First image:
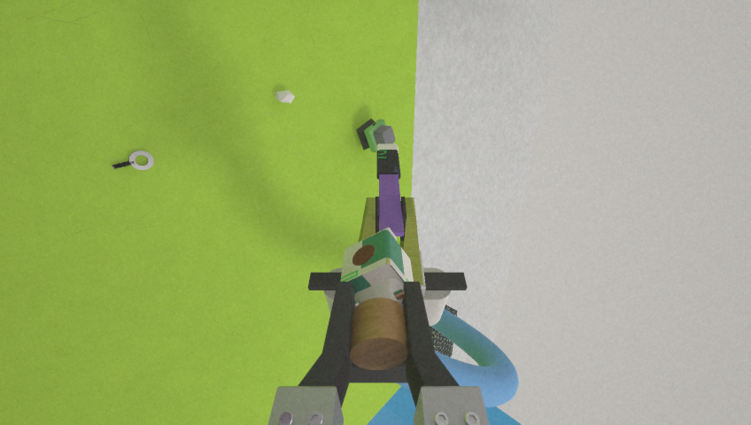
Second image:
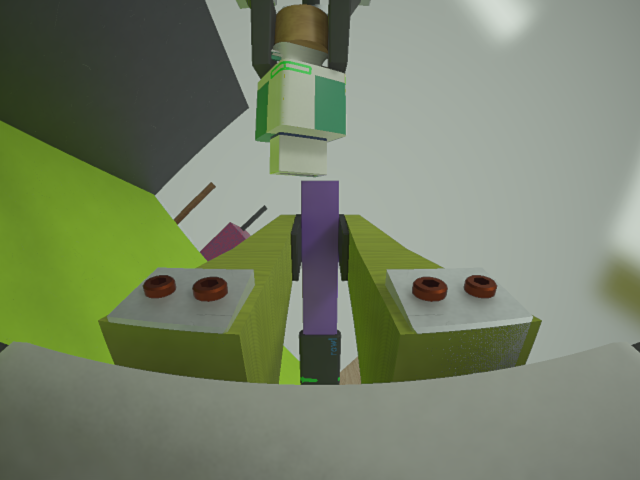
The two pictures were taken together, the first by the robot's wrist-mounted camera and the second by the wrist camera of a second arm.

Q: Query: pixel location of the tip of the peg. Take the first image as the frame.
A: [391, 234]
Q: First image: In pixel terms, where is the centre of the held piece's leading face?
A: [377, 239]
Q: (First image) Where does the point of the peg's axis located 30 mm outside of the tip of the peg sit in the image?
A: [393, 279]
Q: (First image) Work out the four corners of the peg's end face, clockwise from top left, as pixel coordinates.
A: [379, 232], [404, 232], [403, 236], [379, 236]
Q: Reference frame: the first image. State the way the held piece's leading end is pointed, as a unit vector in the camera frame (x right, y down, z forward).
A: [-0.01, -0.54, 0.84]
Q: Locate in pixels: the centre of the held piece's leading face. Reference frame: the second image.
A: [298, 174]
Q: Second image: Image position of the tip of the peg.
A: [319, 180]
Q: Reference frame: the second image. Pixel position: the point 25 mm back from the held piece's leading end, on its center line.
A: [299, 107]
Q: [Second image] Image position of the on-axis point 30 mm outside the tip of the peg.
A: [319, 98]
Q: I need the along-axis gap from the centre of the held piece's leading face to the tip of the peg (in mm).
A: 2.0 mm
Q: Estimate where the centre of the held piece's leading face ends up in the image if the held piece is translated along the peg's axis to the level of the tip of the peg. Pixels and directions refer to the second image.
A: [298, 180]
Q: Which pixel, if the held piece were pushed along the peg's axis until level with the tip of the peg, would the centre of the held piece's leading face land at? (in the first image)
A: [377, 236]
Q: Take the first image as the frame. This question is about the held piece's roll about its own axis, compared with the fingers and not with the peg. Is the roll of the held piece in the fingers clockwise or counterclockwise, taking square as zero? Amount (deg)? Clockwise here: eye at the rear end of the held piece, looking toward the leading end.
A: Counterclockwise, 31.6 deg
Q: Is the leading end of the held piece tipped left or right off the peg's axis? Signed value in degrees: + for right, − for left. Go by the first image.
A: -0.7
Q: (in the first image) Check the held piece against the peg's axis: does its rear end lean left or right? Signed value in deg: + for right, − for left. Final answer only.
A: 0.7
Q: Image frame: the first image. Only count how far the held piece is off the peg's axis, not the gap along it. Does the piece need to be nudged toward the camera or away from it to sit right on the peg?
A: Toward it
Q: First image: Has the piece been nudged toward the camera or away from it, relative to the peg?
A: Away from it
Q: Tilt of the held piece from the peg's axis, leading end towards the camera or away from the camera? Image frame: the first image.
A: Away
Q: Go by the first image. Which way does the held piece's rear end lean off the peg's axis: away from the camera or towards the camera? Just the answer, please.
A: Towards
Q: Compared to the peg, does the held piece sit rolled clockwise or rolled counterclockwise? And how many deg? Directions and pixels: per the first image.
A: Counterclockwise, 31.6 deg
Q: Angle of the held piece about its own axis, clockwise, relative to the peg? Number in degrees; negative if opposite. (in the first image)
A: -31.6
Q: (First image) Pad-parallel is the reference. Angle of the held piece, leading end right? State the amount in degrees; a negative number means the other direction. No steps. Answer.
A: -0.5
